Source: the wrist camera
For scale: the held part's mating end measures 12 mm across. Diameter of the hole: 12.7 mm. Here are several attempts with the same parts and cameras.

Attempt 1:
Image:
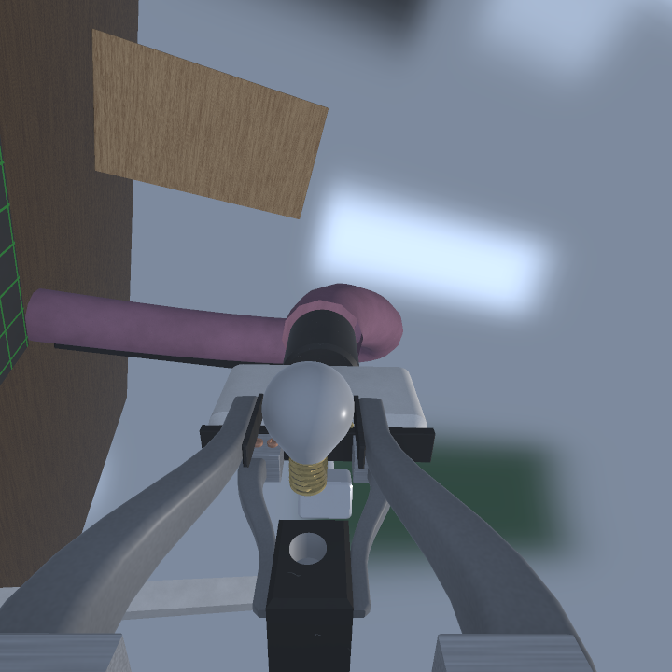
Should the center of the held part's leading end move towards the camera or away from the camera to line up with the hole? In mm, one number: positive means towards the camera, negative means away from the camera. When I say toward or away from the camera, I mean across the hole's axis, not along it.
0.0
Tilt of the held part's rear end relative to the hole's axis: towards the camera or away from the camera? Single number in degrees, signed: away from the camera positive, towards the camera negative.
0
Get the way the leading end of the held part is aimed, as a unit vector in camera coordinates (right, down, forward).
[-0.03, 0.93, 0.36]

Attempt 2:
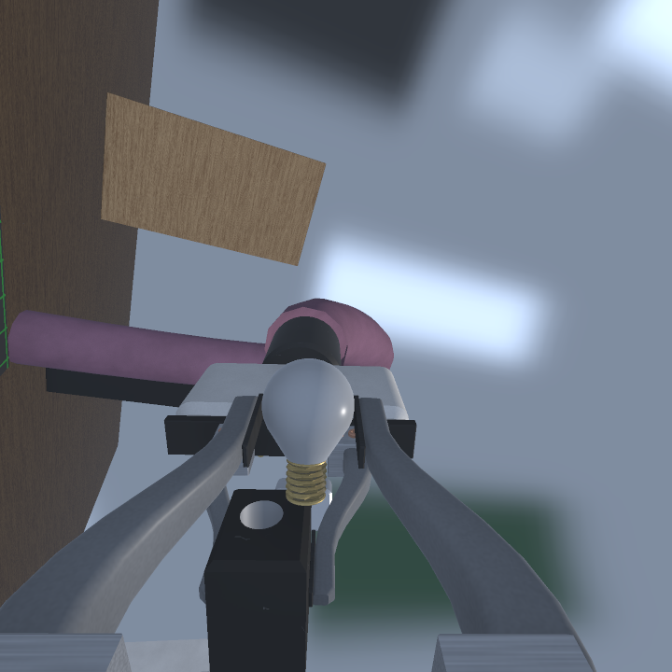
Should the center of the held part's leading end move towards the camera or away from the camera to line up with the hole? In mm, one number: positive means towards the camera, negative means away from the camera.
-2.3
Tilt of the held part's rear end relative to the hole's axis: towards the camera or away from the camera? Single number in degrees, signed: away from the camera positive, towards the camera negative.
10
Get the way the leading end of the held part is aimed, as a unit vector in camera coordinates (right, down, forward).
[-0.03, 1.00, 0.06]

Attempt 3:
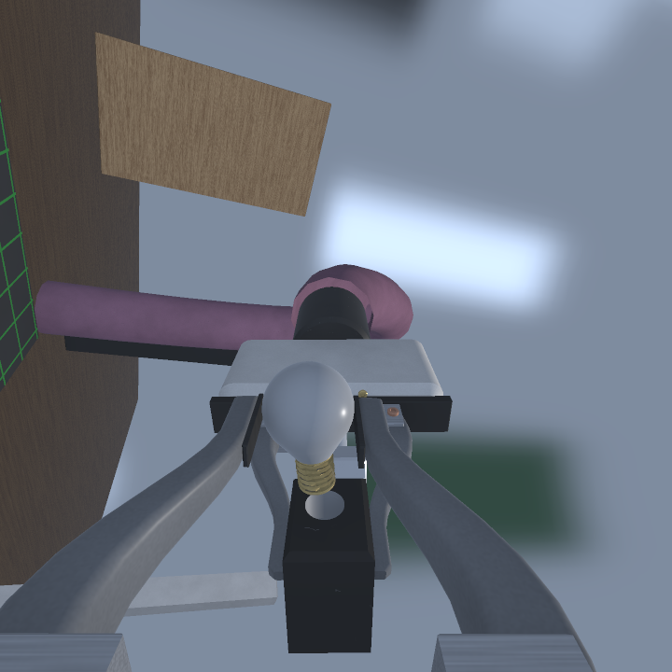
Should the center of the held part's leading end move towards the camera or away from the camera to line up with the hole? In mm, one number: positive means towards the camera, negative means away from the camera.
0.3
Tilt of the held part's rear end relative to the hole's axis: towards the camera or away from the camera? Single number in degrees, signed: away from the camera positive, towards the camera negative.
0
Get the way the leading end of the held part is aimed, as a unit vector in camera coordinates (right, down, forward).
[0.07, 0.93, 0.37]

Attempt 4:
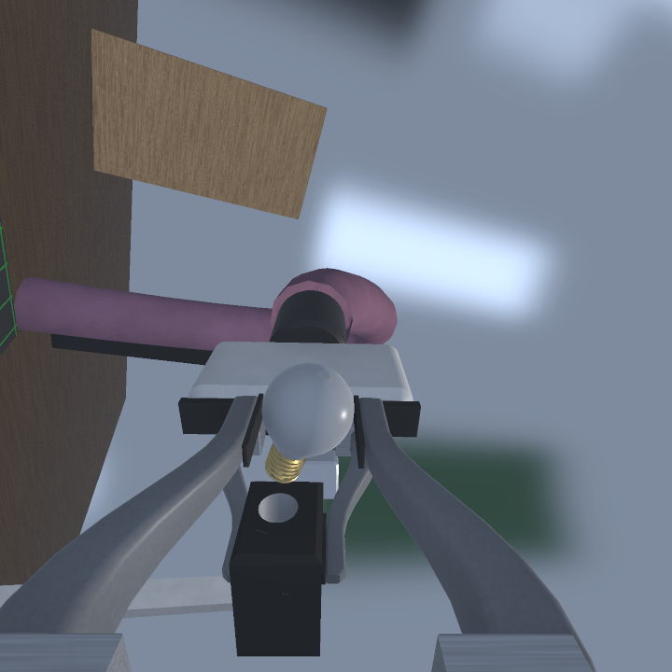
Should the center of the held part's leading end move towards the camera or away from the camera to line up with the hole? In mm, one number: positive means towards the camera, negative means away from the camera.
4.7
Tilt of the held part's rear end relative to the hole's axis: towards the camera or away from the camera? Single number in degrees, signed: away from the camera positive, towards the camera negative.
-14
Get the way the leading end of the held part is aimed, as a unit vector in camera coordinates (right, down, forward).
[-0.35, 0.80, 0.50]

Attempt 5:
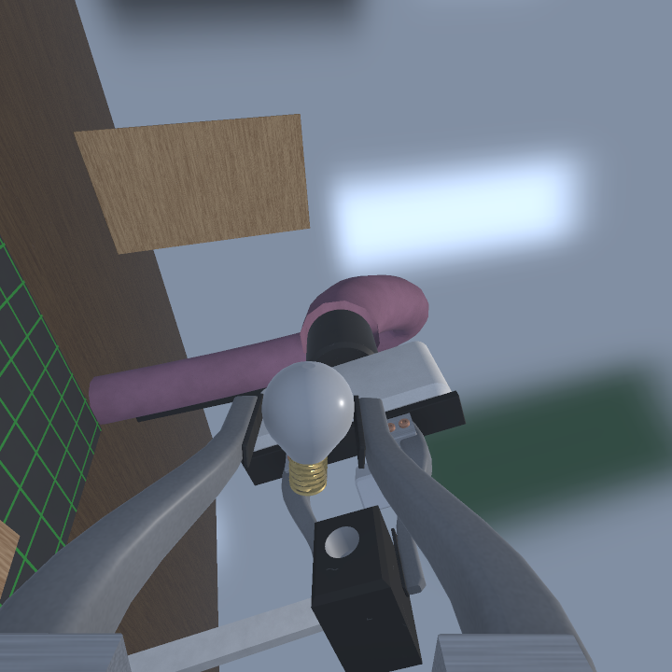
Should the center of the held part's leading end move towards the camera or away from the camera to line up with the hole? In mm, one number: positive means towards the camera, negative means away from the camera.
-4.5
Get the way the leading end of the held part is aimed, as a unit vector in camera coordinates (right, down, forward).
[-0.03, 0.93, 0.36]

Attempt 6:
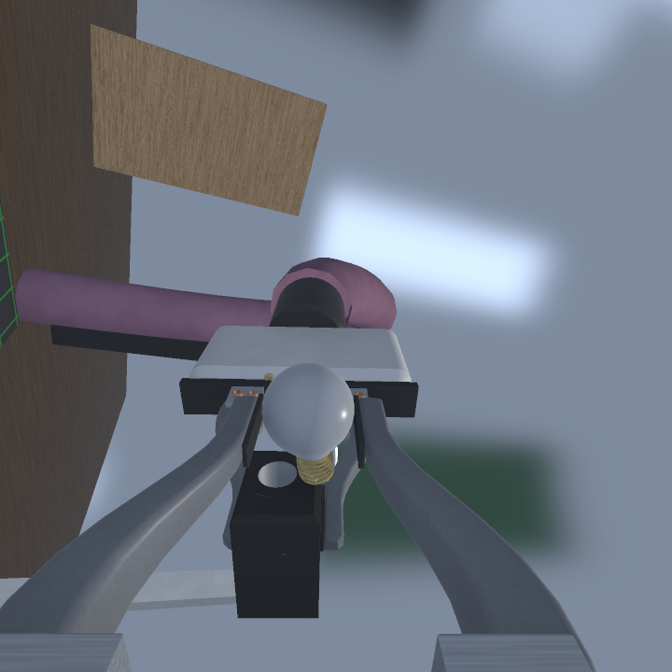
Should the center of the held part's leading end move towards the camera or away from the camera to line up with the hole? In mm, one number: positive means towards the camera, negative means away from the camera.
-1.6
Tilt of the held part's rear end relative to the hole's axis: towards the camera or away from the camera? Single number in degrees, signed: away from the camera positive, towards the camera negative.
-12
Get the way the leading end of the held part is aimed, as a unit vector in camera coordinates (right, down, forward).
[0.06, 0.83, 0.55]

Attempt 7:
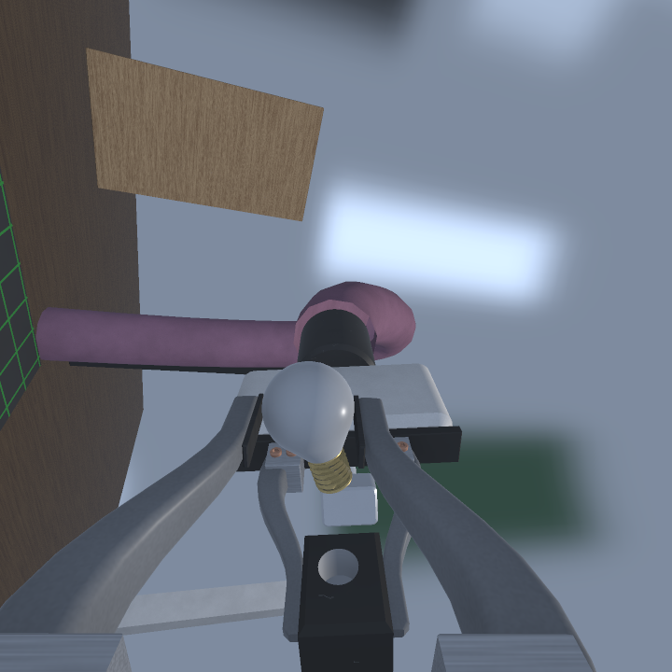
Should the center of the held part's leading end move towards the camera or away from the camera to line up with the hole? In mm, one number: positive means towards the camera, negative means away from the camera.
9.6
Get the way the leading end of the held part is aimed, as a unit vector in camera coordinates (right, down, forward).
[0.28, 0.90, 0.34]

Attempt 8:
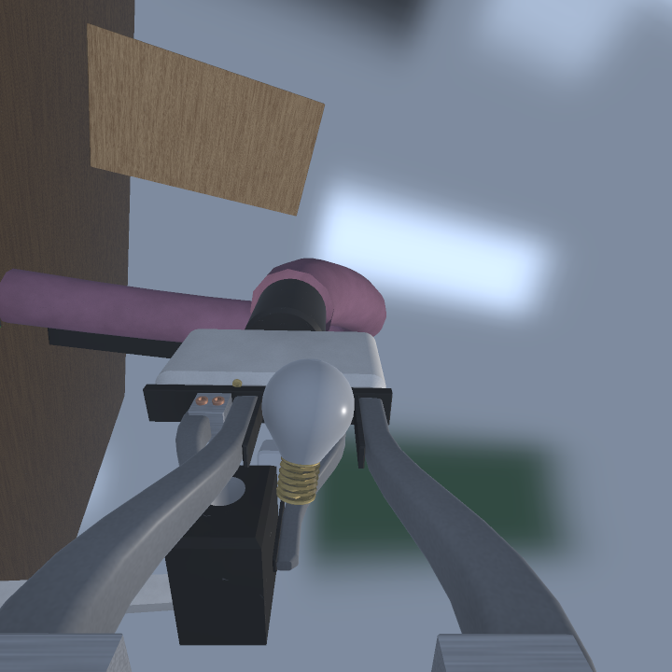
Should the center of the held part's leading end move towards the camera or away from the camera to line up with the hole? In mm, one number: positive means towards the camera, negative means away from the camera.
-9.9
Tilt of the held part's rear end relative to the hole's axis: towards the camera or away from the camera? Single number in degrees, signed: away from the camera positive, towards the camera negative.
15
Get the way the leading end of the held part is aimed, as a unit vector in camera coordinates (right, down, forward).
[-0.14, 0.99, 0.08]
